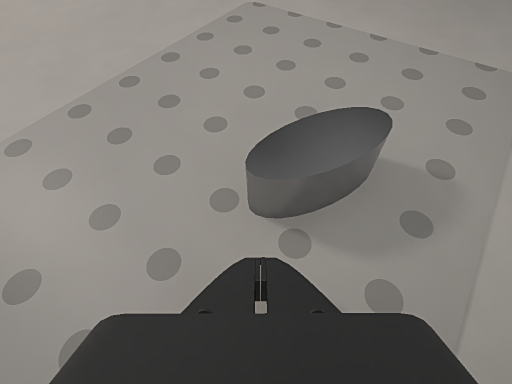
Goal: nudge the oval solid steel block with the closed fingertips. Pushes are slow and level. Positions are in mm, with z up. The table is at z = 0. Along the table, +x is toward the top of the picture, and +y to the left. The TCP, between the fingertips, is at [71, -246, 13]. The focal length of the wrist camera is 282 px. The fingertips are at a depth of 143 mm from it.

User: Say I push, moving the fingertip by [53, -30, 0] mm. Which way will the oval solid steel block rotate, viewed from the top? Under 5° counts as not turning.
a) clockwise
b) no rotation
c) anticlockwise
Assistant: a

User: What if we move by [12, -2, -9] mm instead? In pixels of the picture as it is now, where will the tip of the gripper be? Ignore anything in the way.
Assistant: [263, 251]
